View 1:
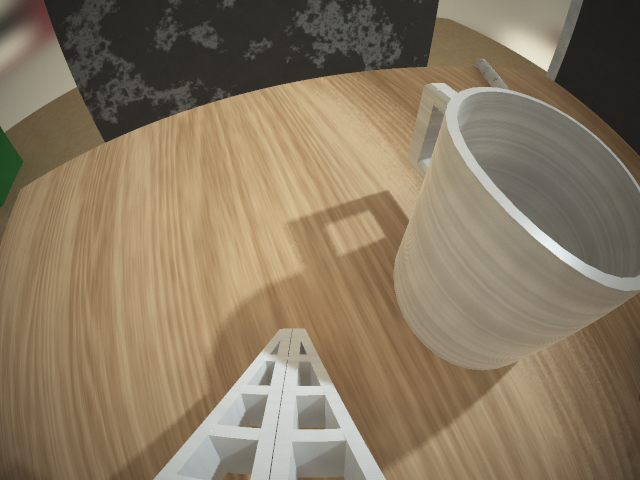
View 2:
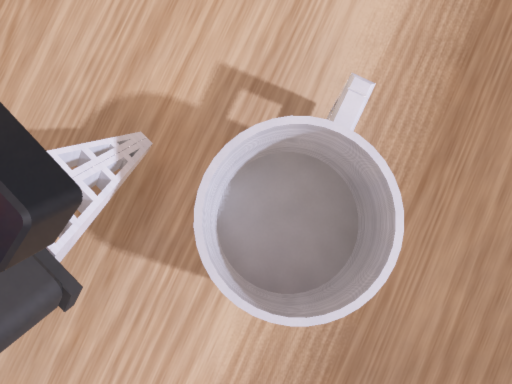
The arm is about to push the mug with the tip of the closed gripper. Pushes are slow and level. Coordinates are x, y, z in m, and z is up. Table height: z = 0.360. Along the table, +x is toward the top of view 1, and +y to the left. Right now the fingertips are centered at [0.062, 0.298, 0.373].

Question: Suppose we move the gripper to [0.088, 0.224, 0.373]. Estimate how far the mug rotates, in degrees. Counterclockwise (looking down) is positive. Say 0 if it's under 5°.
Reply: 0

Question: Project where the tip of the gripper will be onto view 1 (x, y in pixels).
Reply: [463, 270]

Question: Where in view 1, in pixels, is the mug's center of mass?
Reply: [501, 235]

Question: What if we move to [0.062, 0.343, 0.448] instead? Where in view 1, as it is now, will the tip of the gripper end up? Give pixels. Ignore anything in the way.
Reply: [53, 208]
